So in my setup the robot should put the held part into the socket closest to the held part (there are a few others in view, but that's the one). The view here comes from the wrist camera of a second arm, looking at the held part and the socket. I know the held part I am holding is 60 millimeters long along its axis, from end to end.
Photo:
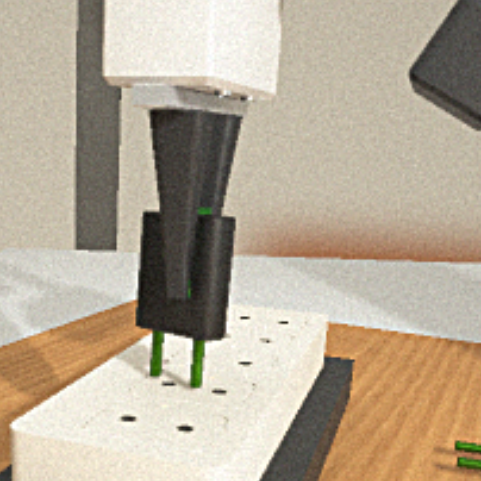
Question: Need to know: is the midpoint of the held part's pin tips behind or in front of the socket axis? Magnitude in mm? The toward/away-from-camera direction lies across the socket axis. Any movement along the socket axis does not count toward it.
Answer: Can't tell exactly from this view: probably between 7.0 mm in front and 5.0 mm behind. A closer look or another angle would help.
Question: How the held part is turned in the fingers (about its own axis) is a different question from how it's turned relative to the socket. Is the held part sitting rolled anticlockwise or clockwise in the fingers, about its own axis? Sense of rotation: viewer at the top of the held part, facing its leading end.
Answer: clockwise
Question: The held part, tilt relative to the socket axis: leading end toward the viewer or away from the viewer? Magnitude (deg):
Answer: 5 deg toward
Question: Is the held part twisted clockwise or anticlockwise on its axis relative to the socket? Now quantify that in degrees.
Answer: 22 deg clockwise
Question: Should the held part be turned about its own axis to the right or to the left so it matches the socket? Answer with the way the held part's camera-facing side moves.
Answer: right
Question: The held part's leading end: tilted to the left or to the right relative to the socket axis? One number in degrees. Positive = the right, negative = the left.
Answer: -1
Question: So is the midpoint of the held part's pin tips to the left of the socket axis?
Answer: yes
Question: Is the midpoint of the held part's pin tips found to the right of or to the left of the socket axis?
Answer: left
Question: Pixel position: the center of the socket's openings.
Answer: (193, 387)
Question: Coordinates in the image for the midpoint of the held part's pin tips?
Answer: (174, 381)
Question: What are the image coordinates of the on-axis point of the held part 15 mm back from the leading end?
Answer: (178, 341)
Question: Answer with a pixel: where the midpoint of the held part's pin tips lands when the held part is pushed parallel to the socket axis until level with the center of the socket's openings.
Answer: (174, 384)
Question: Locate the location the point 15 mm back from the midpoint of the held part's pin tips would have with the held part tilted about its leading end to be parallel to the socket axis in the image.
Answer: (176, 341)
